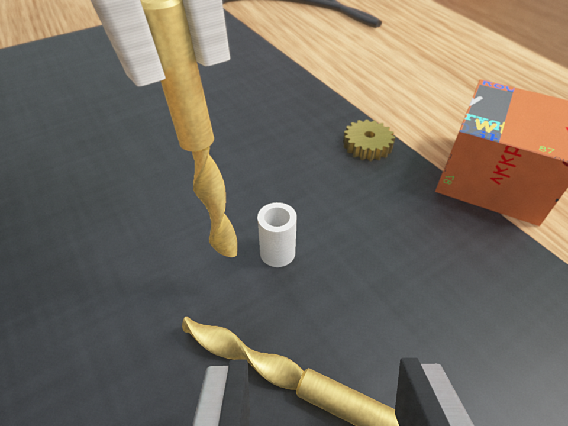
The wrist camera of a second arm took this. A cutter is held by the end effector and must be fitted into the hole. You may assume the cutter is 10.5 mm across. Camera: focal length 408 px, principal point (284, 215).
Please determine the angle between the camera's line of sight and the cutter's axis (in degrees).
42
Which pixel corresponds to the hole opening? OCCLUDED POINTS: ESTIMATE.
(277, 216)
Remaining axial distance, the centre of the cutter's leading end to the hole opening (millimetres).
2 mm
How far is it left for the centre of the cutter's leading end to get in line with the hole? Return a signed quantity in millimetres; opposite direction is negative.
-22
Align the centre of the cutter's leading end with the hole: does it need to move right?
yes
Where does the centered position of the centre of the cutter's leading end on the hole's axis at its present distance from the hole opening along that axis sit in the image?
(277, 213)
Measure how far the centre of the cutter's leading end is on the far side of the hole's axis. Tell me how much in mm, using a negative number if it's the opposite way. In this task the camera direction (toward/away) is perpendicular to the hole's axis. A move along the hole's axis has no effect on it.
-17
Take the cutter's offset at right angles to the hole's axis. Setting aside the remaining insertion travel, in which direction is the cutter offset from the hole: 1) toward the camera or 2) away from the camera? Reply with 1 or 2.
1
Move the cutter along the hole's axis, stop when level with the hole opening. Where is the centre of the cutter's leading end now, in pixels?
(226, 253)
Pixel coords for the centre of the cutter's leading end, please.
(225, 250)
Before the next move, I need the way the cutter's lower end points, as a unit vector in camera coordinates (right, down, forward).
[0.07, 0.71, 0.70]
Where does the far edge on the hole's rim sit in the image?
(275, 207)
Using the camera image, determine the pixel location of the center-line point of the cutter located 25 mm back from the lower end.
(213, 204)
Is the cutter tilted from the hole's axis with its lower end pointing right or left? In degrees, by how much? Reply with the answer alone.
4° right
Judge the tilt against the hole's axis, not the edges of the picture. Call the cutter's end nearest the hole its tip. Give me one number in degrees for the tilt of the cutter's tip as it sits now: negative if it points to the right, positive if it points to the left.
-4°
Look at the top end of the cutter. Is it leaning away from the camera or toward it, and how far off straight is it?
Away from the camera, 4 degrees
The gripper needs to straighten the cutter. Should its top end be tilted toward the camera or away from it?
toward
